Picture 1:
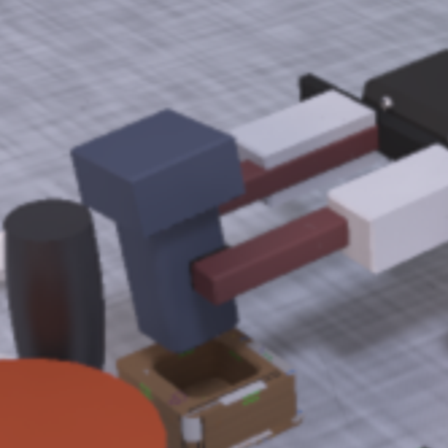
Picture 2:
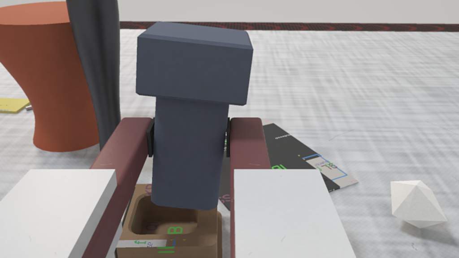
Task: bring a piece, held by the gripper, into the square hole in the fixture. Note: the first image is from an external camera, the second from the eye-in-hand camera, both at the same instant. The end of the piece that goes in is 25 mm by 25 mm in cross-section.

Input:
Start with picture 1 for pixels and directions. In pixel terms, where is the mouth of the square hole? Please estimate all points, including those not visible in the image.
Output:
(205, 366)
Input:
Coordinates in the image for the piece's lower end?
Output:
(189, 326)
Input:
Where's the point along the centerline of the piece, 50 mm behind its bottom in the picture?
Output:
(158, 179)
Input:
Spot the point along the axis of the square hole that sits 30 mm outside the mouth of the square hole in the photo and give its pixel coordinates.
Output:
(201, 281)
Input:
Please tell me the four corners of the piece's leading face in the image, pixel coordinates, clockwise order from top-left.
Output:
(137, 329), (199, 299), (242, 324), (178, 355)
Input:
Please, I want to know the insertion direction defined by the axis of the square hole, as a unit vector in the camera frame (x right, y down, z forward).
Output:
[0.03, 0.85, 0.52]
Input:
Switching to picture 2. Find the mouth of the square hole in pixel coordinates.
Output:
(166, 211)
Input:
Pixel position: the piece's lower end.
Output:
(186, 192)
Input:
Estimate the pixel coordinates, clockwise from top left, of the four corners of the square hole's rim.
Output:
(140, 193), (199, 192), (196, 232), (128, 233)
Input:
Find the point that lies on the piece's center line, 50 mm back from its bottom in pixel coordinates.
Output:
(196, 67)
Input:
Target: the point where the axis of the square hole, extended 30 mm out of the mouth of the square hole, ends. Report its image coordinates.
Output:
(161, 146)
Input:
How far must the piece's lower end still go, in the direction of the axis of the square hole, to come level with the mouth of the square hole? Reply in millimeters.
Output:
9.7 mm
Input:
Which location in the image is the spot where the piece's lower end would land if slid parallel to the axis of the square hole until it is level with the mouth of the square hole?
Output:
(187, 212)
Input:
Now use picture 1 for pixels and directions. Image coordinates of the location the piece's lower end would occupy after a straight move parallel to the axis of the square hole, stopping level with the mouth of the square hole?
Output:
(190, 353)
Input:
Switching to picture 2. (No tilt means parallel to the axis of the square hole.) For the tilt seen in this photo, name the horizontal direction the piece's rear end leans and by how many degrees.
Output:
Right, 6.9°
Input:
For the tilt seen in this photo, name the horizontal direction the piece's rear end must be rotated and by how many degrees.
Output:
Left, 6.9°
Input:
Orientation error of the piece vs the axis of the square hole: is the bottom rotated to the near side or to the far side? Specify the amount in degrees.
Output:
Near side, 4.0°
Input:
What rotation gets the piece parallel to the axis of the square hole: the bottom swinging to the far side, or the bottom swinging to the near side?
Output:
Far side
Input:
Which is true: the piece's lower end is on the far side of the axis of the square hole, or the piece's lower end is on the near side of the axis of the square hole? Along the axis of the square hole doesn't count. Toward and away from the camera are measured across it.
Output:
Near side
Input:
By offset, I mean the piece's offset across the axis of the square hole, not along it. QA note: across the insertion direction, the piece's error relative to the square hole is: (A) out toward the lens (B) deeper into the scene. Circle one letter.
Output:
A
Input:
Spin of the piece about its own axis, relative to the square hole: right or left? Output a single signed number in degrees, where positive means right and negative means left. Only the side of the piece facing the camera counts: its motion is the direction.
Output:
-1.4
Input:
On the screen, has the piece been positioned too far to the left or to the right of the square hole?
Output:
It has been positioned too far to the right.
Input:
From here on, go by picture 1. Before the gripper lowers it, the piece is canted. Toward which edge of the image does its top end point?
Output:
Left
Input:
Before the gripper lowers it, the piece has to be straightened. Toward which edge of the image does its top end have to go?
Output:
Right
